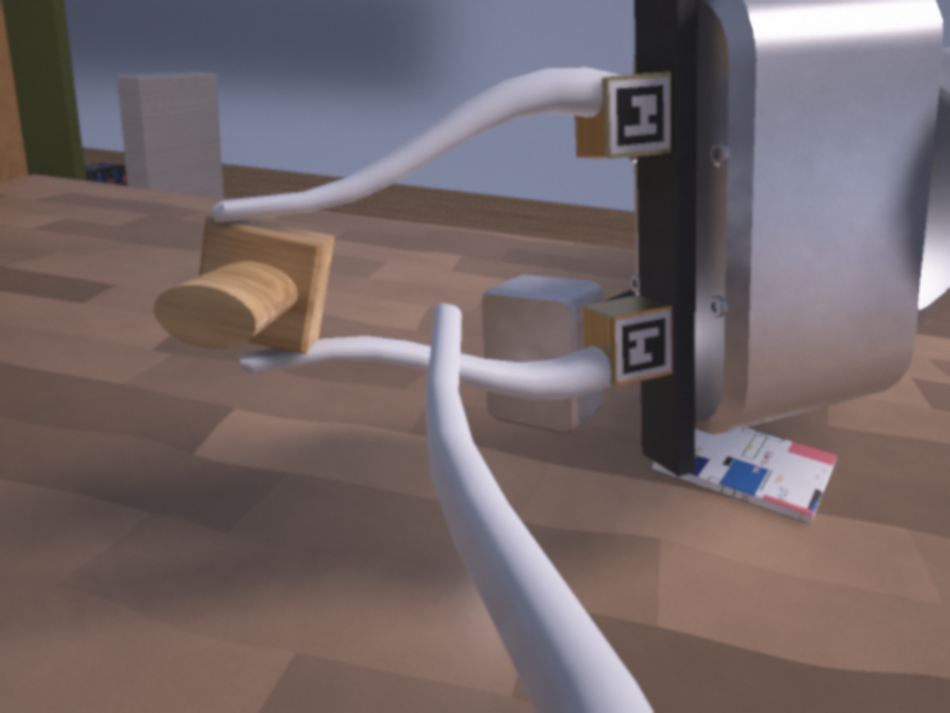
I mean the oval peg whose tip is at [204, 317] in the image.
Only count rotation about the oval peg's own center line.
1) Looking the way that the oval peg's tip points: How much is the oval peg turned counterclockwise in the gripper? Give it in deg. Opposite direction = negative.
16
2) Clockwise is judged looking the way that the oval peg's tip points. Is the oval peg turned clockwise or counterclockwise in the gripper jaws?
Counterclockwise
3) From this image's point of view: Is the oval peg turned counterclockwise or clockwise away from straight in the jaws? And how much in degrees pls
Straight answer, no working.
Clockwise, 16 degrees
